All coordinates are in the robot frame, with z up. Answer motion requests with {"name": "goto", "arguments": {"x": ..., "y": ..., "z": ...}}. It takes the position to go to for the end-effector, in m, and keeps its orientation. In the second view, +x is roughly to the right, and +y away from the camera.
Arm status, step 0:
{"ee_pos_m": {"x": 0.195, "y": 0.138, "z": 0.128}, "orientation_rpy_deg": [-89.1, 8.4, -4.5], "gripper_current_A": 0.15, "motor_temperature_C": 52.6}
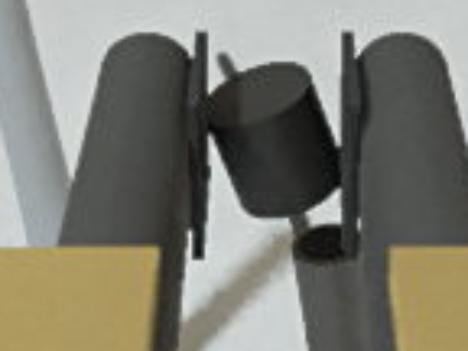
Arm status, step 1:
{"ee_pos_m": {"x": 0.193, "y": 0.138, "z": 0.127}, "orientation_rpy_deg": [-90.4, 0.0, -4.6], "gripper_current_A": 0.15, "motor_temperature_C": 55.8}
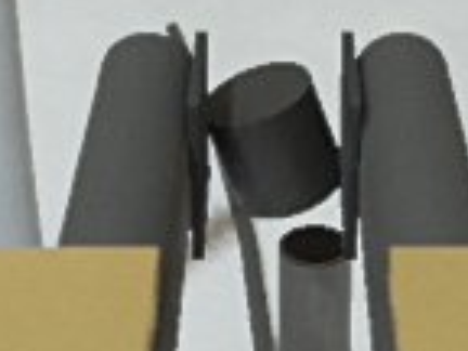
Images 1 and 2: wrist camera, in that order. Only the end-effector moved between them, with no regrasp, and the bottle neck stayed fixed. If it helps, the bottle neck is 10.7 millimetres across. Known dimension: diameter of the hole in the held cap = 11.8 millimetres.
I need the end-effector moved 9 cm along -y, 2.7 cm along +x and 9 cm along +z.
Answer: {"name": "goto", "arguments": {"x": 0.220, "y": 0.048, "z": 0.217}}
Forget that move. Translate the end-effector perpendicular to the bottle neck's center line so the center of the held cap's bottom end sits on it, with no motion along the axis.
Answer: {"name": "goto", "arguments": {"x": 0.197, "y": 0.142, "z": 0.127}}
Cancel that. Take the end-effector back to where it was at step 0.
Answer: {"name": "goto", "arguments": {"x": 0.195, "y": 0.138, "z": 0.128}}
